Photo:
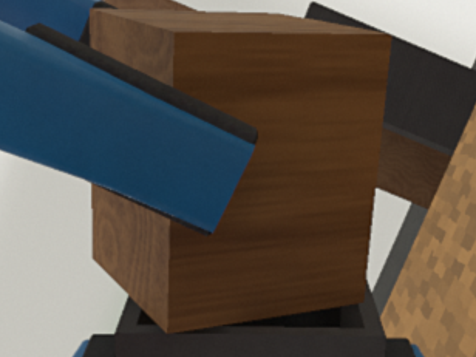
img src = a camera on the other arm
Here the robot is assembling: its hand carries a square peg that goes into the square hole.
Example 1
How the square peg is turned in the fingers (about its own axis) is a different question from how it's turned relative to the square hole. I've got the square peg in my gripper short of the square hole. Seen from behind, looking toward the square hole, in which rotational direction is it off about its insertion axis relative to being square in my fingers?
Counter-clockwise

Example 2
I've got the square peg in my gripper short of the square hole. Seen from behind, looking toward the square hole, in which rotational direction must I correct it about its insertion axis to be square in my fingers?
Clockwise

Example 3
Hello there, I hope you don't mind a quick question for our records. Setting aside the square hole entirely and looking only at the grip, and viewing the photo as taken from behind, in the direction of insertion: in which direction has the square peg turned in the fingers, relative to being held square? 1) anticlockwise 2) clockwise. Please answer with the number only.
1

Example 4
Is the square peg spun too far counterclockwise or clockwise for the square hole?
Counterclockwise

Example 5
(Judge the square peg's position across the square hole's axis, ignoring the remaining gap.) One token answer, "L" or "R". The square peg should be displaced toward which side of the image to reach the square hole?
R

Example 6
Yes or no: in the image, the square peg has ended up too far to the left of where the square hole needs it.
Yes

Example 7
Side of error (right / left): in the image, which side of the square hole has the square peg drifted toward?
Left

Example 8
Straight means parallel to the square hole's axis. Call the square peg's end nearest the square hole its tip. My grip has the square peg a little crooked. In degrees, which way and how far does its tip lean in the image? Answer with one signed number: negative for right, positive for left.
2.2°
